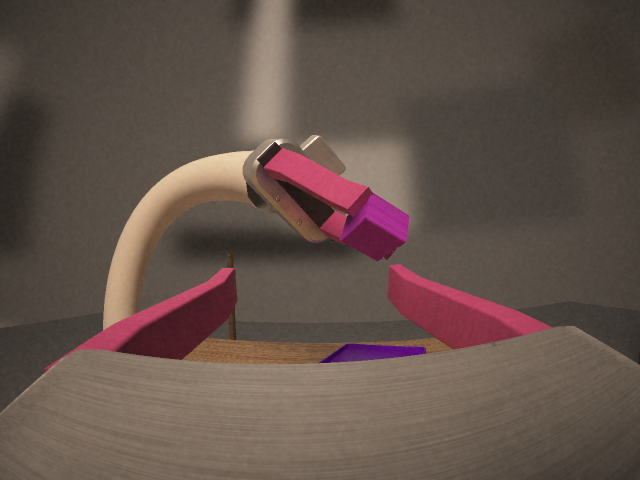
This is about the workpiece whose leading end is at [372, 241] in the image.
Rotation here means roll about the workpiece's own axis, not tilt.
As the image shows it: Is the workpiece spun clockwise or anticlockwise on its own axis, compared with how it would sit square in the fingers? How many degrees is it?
27° anticlockwise
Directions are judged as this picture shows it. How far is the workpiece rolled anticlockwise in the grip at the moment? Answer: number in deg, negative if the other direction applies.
27
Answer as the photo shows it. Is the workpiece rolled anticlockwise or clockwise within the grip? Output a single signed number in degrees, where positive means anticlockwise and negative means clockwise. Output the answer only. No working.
27
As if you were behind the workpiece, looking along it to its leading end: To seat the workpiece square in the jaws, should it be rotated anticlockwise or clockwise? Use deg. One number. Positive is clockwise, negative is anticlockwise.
-27
